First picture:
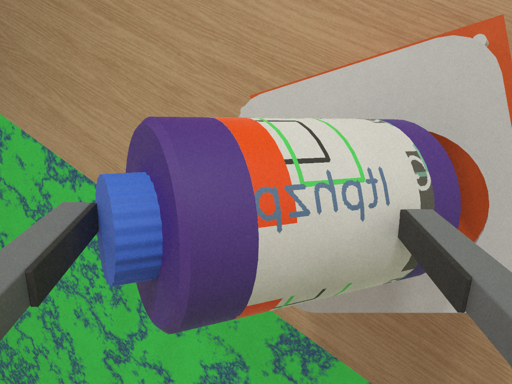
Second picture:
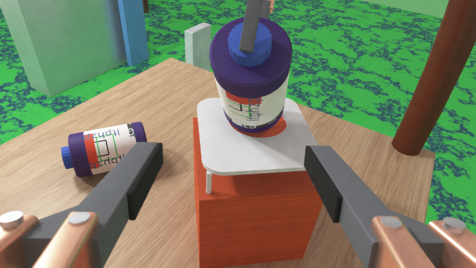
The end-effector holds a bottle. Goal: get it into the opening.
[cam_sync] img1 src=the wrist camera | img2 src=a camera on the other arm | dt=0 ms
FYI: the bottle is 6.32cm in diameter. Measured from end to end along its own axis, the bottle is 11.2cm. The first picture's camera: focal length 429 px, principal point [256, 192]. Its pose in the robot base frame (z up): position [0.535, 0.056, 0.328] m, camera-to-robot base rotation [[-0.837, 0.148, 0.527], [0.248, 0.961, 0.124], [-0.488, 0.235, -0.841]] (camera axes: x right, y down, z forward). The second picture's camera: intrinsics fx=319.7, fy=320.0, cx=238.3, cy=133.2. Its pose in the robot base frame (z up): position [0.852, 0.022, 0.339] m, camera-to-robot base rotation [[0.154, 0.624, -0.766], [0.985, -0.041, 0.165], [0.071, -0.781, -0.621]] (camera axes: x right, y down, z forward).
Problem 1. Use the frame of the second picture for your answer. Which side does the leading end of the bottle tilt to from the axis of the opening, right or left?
right
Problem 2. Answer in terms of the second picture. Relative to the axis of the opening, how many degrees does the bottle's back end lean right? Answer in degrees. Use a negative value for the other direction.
-3.9
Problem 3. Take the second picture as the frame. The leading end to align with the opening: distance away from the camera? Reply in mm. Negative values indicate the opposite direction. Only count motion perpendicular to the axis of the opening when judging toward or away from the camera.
1.7
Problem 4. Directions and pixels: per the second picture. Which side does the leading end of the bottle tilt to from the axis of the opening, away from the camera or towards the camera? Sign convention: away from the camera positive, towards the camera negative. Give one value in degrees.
32.3
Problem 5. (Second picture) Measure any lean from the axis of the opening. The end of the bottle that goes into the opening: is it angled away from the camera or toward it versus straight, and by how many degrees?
Away from the camera, 32.3°
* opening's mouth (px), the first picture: [405, 202]
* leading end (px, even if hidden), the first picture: [394, 198]
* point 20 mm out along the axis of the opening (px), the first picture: [396, 214]
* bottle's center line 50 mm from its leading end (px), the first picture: [290, 209]
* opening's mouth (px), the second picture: [257, 118]
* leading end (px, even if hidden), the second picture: [253, 105]
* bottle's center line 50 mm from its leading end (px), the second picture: [252, 81]
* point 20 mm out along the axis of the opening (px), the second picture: [259, 103]
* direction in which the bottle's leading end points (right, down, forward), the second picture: [0.07, 0.34, 0.94]
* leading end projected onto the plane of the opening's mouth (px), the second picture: [251, 118]
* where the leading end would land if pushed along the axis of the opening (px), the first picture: [402, 188]
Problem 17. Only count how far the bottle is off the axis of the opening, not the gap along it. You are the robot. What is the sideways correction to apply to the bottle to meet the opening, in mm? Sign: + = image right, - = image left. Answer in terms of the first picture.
+1.8 mm
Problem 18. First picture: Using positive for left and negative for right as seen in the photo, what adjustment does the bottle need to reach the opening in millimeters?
-1.8 mm
